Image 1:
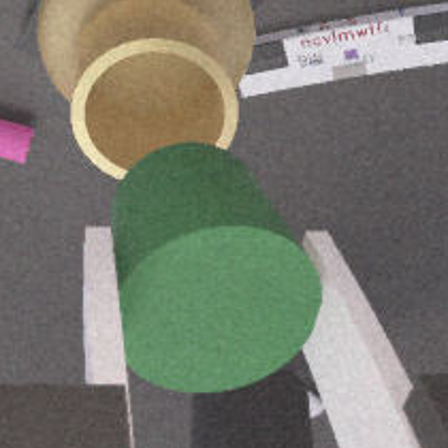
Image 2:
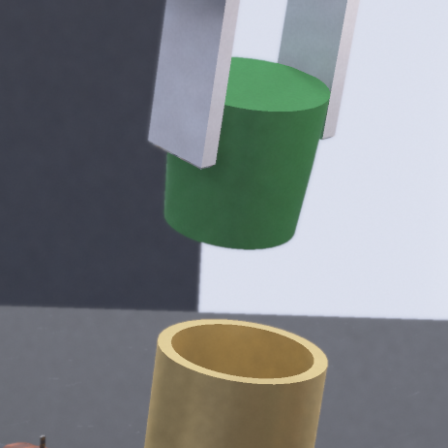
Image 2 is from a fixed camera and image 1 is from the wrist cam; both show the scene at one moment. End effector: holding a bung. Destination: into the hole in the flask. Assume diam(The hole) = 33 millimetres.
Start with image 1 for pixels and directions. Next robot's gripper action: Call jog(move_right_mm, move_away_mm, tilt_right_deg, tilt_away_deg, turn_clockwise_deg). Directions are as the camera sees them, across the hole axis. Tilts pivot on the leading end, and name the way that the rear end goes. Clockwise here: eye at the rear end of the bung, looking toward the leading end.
jog(-4.4, -5.4, -5, 5, 0)

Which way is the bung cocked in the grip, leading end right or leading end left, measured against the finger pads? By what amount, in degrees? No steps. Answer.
0°
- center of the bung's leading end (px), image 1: x=186, y=209
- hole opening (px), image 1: x=155, y=116
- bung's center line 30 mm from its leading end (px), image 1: x=215, y=307
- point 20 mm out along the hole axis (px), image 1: x=159, y=161
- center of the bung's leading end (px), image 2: x=229, y=221
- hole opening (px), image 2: x=242, y=350
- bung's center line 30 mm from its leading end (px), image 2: x=249, y=95
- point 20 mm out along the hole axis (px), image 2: x=254, y=268
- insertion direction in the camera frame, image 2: [-0.09, 0.94, 0.32]
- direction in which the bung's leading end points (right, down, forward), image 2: [-0.09, 0.90, 0.43]
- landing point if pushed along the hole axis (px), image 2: x=212, y=347
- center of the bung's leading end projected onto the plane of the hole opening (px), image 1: x=176, y=134
